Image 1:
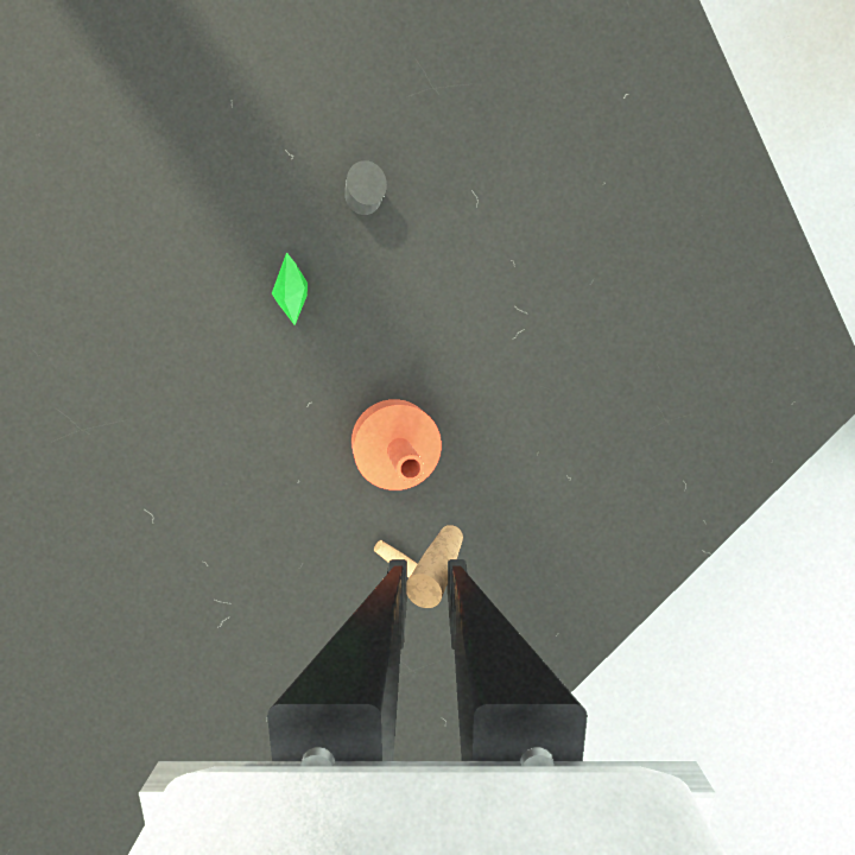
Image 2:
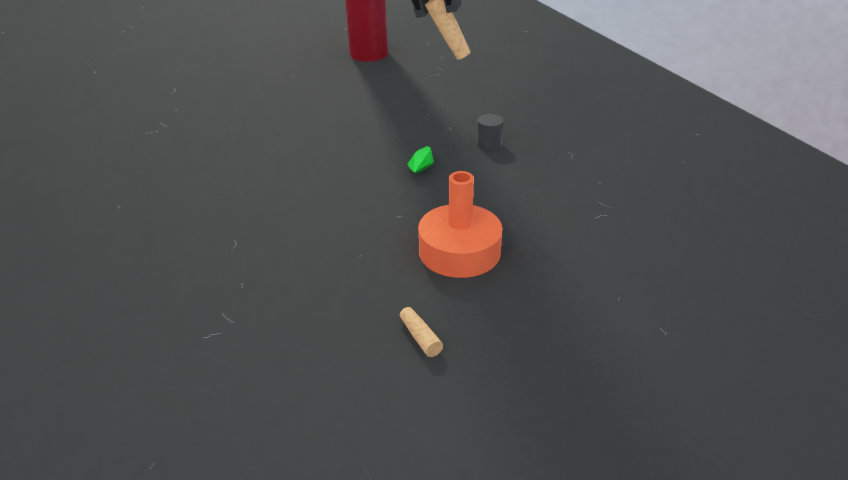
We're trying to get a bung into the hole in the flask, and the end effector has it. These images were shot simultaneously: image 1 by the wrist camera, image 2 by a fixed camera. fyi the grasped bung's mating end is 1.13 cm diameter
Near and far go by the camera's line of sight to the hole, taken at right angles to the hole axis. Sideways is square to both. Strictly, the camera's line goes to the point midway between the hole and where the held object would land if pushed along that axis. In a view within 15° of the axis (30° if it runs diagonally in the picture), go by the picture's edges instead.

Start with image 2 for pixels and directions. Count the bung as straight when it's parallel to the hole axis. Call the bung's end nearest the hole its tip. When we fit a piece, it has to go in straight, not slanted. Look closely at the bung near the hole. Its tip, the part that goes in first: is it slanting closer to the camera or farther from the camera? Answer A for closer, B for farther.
A
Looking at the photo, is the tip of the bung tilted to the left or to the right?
To the right.
